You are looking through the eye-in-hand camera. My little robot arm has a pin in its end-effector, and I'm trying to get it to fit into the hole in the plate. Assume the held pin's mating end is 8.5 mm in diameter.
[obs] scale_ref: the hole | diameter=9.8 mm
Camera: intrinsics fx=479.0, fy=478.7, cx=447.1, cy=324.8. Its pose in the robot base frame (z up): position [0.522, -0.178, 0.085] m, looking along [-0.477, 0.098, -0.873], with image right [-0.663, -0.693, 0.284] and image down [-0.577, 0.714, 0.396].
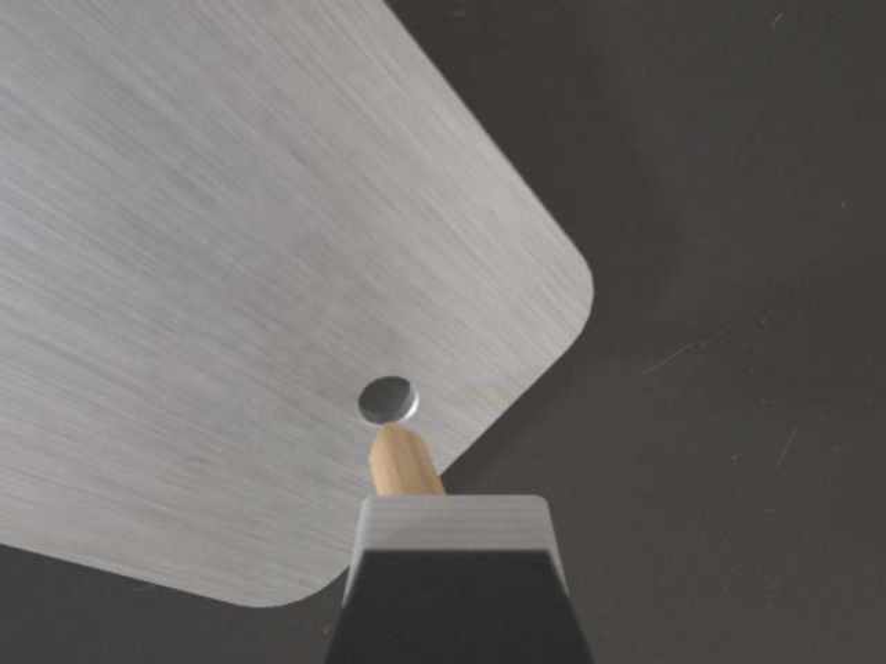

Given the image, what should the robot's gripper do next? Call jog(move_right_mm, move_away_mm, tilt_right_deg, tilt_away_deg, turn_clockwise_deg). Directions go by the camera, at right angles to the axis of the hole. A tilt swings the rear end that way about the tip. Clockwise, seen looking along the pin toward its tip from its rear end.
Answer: jog(1.3, -0.2, 1, -6, 0)
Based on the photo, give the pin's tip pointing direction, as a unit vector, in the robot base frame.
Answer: [0.15, -0.07, -0.99]
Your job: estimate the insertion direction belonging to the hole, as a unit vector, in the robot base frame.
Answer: [0.08, 0.00, -1.00]
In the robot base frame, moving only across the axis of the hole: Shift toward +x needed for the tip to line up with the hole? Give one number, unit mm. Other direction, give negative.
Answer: -0.4
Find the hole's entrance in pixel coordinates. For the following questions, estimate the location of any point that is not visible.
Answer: (387, 402)
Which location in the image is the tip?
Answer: (389, 429)
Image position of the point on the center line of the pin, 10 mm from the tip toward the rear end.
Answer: (406, 479)
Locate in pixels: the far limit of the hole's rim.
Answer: (396, 423)
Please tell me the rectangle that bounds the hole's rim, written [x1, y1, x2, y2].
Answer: [358, 377, 415, 426]
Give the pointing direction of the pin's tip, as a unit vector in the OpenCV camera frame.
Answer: [-0.33, -0.53, 0.78]
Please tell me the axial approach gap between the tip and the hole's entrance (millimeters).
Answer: 6.1
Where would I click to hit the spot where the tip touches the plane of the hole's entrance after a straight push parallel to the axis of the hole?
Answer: (380, 406)
